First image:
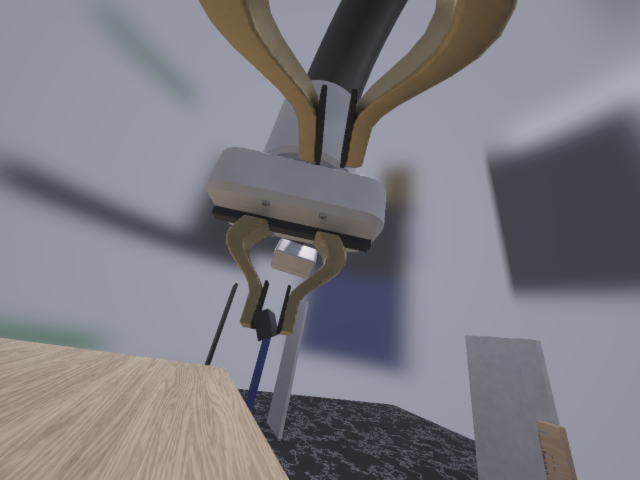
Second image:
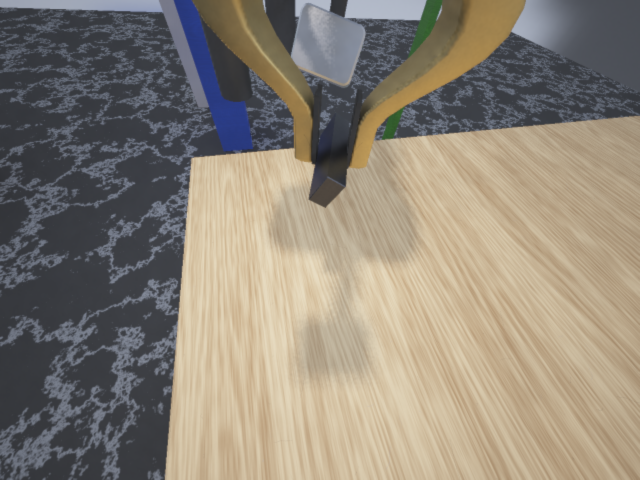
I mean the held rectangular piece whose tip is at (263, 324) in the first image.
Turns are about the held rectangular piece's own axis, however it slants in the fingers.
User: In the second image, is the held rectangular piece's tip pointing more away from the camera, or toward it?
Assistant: away
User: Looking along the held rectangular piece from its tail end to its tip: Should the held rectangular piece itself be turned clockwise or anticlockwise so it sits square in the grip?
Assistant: anticlockwise
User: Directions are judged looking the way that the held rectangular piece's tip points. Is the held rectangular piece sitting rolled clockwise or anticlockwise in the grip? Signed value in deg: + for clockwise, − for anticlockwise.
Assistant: 27
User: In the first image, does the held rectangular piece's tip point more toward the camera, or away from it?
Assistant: toward
